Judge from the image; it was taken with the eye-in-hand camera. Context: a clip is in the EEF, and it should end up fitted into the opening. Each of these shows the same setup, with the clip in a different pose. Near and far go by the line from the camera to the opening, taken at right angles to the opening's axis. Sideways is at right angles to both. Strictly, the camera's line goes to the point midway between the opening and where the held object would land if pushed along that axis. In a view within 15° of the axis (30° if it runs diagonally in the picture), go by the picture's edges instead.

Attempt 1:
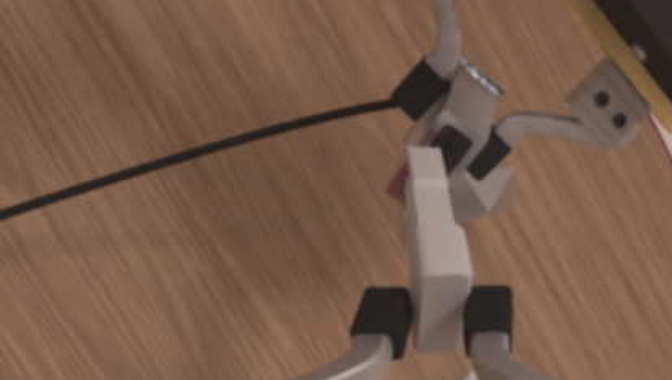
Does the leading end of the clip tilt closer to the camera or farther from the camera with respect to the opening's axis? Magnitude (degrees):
closer, 4.4°

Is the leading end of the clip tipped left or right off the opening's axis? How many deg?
left, 17.8°

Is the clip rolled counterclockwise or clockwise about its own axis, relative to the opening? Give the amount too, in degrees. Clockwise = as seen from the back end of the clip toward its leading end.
counterclockwise, 27.4°

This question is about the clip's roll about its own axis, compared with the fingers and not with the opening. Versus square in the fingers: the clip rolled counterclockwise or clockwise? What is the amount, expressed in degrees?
clockwise, 13.2°
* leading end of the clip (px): (421, 183)
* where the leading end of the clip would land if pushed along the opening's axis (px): (425, 171)

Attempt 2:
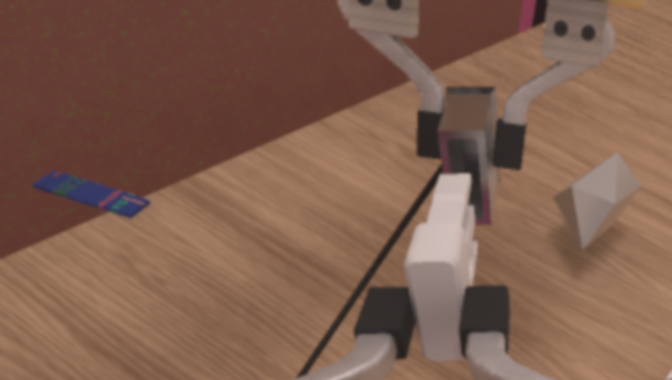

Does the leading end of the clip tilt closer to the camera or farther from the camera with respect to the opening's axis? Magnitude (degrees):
0.0°

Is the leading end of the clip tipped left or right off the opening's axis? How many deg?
0.0°

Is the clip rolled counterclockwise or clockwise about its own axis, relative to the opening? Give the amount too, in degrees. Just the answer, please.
0.0°

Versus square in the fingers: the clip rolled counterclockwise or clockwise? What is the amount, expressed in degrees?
0.0°
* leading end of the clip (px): (459, 213)
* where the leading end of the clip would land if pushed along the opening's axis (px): (466, 180)

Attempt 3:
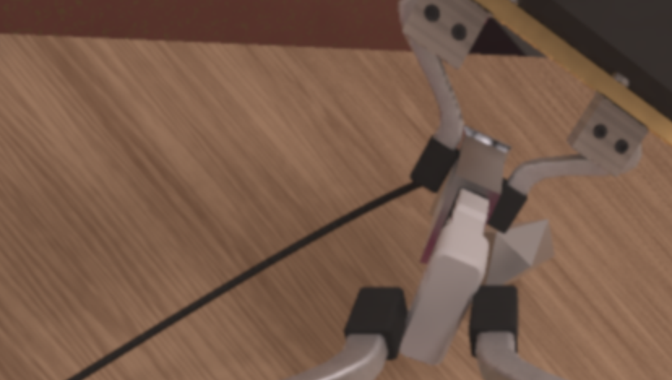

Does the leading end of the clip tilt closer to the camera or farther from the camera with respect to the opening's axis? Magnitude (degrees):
farther, 5.1°

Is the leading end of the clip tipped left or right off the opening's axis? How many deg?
right, 1.1°

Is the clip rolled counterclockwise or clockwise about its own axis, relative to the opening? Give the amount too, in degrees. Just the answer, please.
clockwise, 0.3°

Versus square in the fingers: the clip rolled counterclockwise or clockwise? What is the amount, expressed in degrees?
clockwise, 26.5°
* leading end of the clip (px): (459, 230)
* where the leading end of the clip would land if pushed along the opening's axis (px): (461, 223)

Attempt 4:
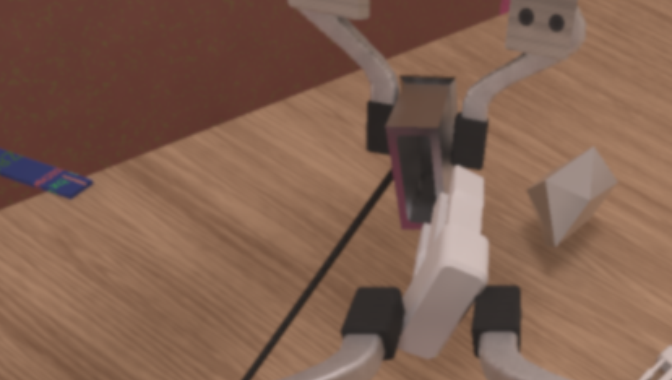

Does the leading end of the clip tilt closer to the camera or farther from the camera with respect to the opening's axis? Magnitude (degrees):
closer, 1.8°

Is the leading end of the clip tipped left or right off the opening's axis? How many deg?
left, 1.9°

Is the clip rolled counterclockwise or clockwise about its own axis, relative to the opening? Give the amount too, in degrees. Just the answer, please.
clockwise, 28.9°

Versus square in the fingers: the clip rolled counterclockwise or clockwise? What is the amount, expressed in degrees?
clockwise, 31.4°
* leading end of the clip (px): (451, 204)
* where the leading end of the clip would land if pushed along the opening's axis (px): (453, 195)

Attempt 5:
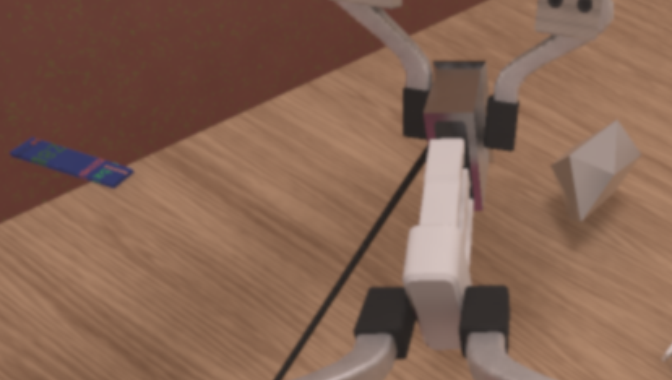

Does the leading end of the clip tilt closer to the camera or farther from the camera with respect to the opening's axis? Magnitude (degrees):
closer, 13.0°

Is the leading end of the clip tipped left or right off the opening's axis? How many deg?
left, 4.2°

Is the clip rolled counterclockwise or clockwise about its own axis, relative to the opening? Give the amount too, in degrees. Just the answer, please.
0.0°

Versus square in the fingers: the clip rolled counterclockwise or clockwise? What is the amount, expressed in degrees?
0.0°
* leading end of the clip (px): (453, 174)
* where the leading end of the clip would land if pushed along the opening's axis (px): (458, 147)

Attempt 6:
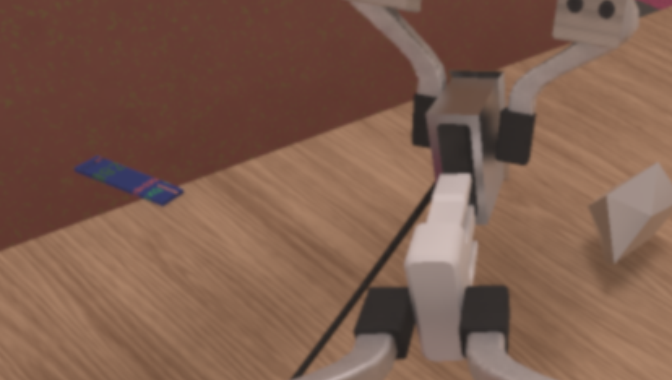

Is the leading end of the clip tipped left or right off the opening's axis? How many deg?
left, 5.9°

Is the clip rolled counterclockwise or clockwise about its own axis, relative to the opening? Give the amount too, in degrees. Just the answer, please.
0.0°

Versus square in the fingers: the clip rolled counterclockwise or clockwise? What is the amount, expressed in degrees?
0.0°
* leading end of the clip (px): (459, 213)
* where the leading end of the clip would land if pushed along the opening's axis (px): (460, 210)

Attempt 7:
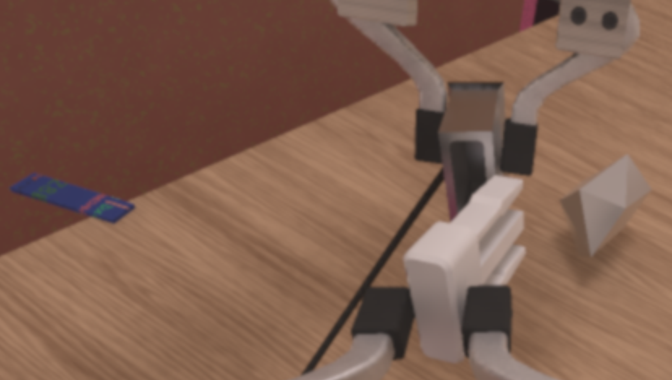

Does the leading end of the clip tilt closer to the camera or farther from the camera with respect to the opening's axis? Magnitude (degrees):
closer, 4.0°

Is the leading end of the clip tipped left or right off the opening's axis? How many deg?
right, 19.8°

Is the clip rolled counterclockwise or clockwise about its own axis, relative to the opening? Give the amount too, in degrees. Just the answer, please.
0.0°

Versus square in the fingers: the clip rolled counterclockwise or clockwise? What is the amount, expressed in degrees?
0.0°
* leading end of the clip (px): (510, 216)
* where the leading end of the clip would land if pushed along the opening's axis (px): (510, 213)

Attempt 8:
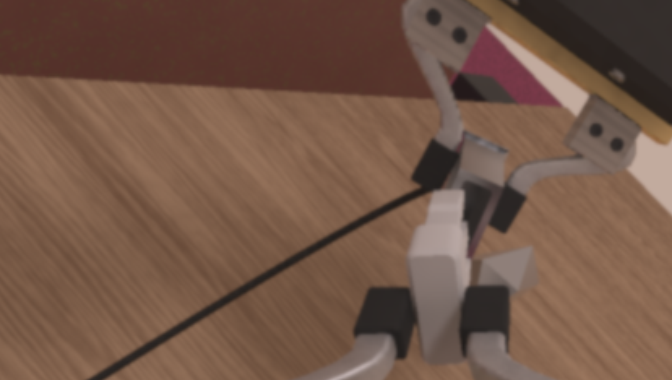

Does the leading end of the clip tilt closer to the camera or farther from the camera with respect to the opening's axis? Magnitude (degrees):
farther, 0.1°

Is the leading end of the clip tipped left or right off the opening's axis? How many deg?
right, 0.2°

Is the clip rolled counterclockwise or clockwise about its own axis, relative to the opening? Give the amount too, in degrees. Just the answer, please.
counterclockwise, 26.2°

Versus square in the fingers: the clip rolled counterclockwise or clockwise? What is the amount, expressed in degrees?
counterclockwise, 0.2°
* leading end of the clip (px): (452, 229)
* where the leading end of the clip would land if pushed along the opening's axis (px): (454, 220)
